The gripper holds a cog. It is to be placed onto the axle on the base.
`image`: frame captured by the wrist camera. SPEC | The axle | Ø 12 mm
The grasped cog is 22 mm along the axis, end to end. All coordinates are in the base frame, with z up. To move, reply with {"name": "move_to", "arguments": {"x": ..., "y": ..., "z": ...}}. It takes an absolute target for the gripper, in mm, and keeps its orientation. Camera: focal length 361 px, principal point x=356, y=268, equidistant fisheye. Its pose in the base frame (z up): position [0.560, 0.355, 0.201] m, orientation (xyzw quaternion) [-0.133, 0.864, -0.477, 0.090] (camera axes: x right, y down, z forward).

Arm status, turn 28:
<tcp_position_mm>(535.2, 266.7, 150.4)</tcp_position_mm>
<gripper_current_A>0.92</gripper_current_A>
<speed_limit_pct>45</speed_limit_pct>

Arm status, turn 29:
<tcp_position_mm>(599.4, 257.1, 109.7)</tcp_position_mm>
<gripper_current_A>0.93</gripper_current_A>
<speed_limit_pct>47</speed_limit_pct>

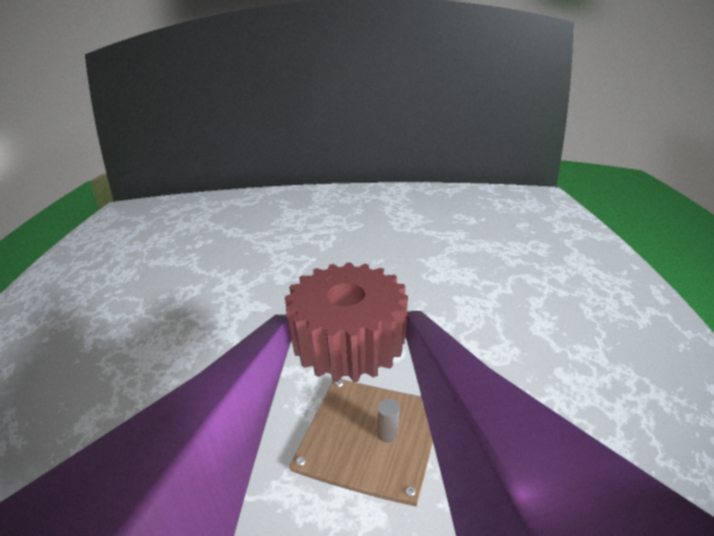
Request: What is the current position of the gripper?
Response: (599.4, 257.1, 109.7)

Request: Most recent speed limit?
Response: 47%

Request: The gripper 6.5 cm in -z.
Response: {"name": "move_to", "arguments": {"x": 599.4, "y": 257.1, "z": 44.7}}

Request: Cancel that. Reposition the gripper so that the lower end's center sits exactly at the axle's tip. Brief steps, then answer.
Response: Now at (599.4, 257.1, 109.7)
Move by (-13.3, -20.1, -66.6)
x: 599.4 - 13.3 = 586.1
y: 257.1 - 20.1 = 237.0
z: 109.7 - 66.6 = 43.1
Final answer: {"name": "move_to", "arguments": {"x": 586.1, "y": 237.0, "z": 43.1}}
